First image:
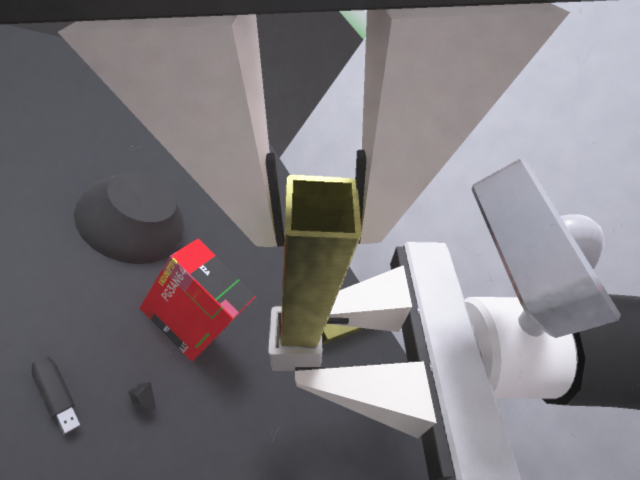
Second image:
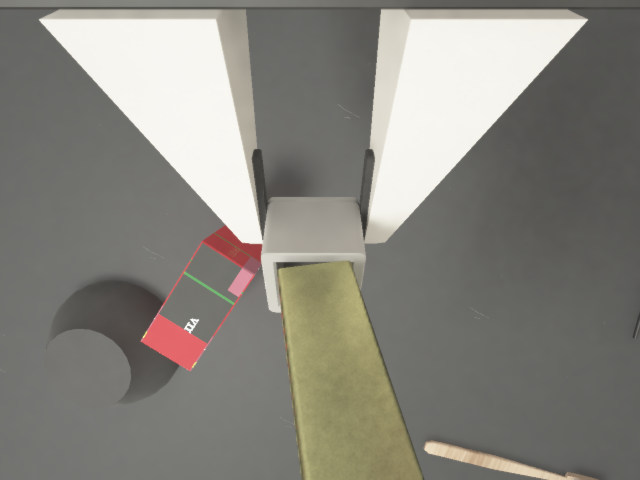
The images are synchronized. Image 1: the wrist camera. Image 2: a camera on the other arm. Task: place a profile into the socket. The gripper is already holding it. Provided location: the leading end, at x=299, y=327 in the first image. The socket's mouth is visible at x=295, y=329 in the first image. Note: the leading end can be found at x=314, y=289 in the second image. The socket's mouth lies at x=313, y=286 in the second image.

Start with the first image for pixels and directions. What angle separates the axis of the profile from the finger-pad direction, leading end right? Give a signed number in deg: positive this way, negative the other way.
-7

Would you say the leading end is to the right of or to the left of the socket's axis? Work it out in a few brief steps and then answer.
Leading end at x=299, y=327, socket at x=295, y=329
Gap along the axis ≈ 2.4 mm
Pushed straight in, it lands at x=299, y=329
Its miss has a component of 3.7 px right
Scale that way ≈ 1.85 px/mm
Offset = 3.7 / 1.85 = 2.0 mm
Answer: Right

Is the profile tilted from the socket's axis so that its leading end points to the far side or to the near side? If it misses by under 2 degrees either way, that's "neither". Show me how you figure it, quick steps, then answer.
Leading end at x=299, y=327
50 mm back along its center line: x=306, y=292
If it were straight, that would be at x=298, y=275
The difference has a component of 16.7 px to the near side
At about 2.0 px/mm, that's 16.7 / 2.0 = 8.4 mm
Its rear end leans asin(8.4 / 50) = 10° that way, so its leading end points to the far side
Answer: Far side

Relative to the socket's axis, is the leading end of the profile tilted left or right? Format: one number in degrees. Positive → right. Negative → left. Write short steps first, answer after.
Leading end at x=299, y=327
50 mm back along its center line: x=306, y=292
If it were straight, that would be at x=298, y=275
The difference has a component of 7.3 px right
At about 2.36 px/mm, that's 7.3 / 2.36 = 3.1 mm
Its rear end leans asin(3.1 / 50) = 4° that way, so its leading end points left
Answer: -4

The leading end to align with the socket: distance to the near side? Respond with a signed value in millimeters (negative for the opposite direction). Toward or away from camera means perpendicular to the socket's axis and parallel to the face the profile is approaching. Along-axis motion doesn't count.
-0.4
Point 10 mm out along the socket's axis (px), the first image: x=295, y=320
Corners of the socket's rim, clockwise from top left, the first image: x=277, y=312, x=314, y=312, x=314, y=347, x=275, y=347
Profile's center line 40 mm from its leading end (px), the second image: x=347, y=440
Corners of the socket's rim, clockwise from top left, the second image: x=275, y=263, x=351, y=263, x=346, y=306, x=280, y=306
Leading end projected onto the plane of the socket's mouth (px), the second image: x=314, y=282
